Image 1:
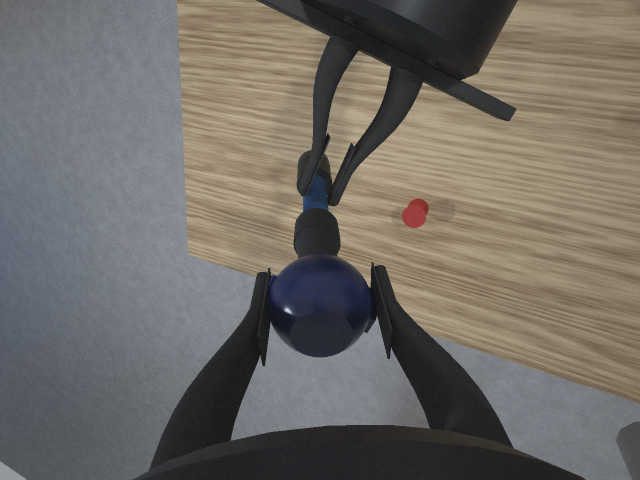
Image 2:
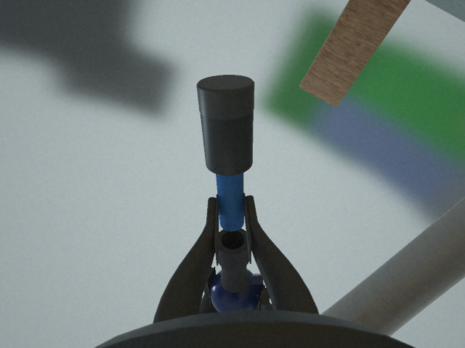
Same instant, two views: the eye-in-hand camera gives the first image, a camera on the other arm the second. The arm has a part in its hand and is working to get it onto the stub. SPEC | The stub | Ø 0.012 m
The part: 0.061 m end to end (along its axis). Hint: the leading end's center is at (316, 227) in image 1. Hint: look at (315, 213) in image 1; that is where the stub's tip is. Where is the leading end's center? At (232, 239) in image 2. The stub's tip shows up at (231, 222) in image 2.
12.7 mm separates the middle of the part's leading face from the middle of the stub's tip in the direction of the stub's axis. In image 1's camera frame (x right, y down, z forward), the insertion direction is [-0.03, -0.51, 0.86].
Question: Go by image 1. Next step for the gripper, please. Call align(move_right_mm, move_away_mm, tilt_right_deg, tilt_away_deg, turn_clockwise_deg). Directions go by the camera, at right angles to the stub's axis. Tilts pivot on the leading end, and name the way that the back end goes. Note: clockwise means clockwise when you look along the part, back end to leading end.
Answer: align(0.0, 0.0, 0, 0, 0)
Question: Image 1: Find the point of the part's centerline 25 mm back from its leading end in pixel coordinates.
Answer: (317, 260)
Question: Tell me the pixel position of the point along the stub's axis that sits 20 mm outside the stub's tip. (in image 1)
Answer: (316, 236)
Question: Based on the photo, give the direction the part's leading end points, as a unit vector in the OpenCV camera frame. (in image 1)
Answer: [-0.03, -0.51, 0.86]
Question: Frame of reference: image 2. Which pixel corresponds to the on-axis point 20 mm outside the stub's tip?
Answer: (233, 248)
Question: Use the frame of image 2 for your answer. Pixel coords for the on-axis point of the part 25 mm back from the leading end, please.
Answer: (234, 268)
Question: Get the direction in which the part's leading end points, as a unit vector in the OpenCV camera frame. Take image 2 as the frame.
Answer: [-0.03, -0.82, -0.57]
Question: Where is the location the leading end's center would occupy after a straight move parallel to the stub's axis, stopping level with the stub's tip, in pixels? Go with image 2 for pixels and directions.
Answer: (231, 222)
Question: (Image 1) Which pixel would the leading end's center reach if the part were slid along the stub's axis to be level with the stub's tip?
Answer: (315, 213)
